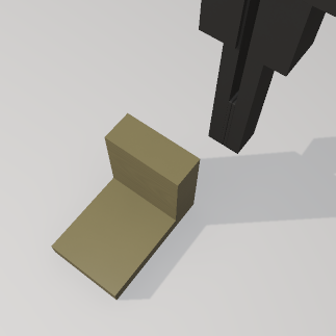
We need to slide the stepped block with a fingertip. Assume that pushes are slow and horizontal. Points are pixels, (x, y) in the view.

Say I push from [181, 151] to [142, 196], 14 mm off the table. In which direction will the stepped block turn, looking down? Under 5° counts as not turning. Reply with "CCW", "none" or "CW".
none
